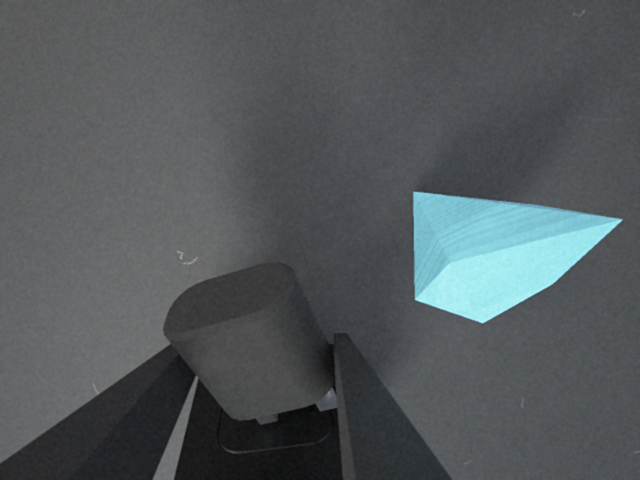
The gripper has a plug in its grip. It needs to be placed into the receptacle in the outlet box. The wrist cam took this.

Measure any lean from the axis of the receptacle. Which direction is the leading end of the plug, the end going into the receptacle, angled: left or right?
right

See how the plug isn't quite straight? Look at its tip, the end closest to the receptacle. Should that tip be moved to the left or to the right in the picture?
Left

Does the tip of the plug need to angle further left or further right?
Further left

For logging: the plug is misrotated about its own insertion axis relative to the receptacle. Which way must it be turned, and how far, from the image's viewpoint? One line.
counterclockwise 7 degrees

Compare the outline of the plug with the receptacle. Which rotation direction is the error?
Clockwise

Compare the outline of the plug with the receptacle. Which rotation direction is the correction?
Counterclockwise

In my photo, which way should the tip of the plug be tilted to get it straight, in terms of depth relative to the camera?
Toward the camera

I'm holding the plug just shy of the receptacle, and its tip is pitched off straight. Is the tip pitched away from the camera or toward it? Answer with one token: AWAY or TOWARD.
AWAY

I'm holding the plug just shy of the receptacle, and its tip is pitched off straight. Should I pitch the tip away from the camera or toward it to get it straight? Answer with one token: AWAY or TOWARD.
TOWARD

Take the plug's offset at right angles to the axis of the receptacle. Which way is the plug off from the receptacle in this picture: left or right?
right

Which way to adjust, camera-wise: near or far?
Far.
